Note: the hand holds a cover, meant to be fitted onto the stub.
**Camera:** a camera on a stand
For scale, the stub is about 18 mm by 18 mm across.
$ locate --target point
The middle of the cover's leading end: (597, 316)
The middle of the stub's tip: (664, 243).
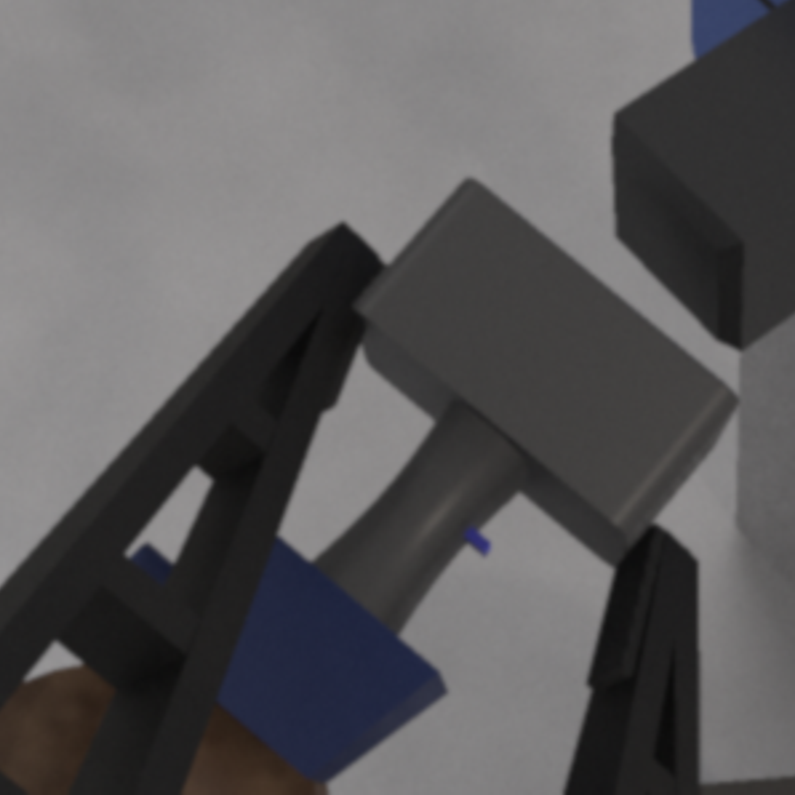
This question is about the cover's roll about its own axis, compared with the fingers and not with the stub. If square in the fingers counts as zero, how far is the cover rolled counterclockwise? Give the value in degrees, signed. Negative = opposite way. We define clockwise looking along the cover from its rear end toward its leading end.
+30

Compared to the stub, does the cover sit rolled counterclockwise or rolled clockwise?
Clockwise

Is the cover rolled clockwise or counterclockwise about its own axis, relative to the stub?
Clockwise

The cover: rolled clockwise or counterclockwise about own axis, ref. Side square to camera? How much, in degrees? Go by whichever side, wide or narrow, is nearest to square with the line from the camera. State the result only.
Counterclockwise, 5°

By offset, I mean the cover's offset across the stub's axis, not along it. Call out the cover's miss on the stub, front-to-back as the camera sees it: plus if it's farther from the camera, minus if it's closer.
-1.1 mm

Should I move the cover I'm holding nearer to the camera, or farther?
I should move it farther.

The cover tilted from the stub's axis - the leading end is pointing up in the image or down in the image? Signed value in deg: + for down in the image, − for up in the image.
-15

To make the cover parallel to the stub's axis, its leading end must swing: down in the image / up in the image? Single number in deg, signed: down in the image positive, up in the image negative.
+15

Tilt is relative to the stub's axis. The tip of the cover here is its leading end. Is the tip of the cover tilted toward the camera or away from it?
toward

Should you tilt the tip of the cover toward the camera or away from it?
away
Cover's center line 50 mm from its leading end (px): (211, 771)
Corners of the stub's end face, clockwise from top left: (611, 143), (718, 250), (716, 341), (615, 237)
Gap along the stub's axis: 9.5 mm
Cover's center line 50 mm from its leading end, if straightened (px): (108, 653)
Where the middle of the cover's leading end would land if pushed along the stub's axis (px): (680, 259)
